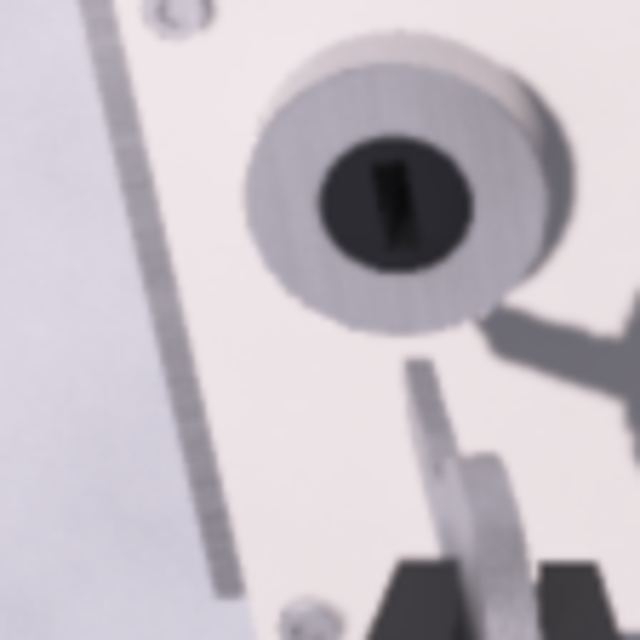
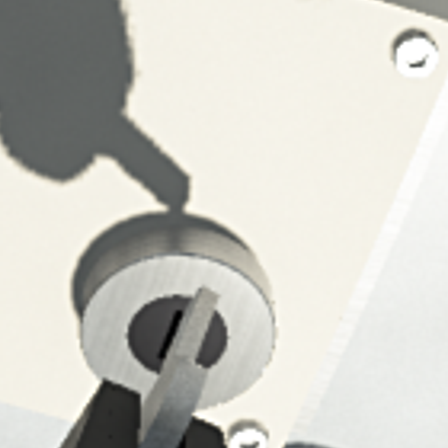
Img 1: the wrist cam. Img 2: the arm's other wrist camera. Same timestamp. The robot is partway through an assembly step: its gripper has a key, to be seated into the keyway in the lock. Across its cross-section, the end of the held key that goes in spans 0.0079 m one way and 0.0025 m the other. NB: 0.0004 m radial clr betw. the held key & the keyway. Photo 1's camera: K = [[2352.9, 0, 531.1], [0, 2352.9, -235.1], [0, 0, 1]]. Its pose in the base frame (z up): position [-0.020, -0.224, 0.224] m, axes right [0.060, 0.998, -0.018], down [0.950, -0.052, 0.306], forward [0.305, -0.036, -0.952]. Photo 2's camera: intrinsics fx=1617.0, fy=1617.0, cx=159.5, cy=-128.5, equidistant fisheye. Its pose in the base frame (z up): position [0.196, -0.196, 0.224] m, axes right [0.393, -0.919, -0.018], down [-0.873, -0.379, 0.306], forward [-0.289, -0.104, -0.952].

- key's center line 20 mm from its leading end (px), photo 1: (453, 501)
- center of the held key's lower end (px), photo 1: (417, 369)
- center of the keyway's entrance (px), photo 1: (396, 205)
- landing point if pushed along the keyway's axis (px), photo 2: (201, 268)
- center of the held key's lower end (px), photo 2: (201, 301)
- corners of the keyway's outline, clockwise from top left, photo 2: (176, 309), (198, 315), (178, 364), (156, 358)
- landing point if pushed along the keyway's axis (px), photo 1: (423, 319)

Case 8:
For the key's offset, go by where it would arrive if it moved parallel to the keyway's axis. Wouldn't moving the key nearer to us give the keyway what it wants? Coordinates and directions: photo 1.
Yes

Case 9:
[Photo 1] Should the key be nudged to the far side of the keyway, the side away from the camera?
No

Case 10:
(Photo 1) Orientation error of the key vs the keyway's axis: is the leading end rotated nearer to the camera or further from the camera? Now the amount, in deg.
3° further

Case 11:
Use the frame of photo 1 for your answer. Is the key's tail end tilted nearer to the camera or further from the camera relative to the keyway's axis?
nearer
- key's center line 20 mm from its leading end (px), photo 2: (169, 381)

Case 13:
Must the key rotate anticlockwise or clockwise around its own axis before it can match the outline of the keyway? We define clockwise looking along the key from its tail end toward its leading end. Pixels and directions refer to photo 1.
anticlockwise

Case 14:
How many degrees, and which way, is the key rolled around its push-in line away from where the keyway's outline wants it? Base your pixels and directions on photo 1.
10° clockwise.

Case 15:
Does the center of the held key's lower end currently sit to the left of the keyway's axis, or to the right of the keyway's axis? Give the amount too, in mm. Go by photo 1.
3.7 mm right
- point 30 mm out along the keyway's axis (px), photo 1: (367, 396)

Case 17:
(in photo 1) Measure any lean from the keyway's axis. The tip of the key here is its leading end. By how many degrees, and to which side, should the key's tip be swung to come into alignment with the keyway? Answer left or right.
11 degrees, right

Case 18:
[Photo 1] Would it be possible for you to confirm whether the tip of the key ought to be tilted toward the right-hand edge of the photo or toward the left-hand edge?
It ought to be tilted toward the right-hand edge.
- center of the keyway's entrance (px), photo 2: (177, 336)

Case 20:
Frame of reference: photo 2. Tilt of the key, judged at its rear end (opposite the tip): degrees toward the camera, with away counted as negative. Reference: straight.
4°

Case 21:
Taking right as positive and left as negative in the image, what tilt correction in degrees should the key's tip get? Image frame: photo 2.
-11°

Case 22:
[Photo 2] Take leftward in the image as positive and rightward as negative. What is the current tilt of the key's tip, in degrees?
-11°
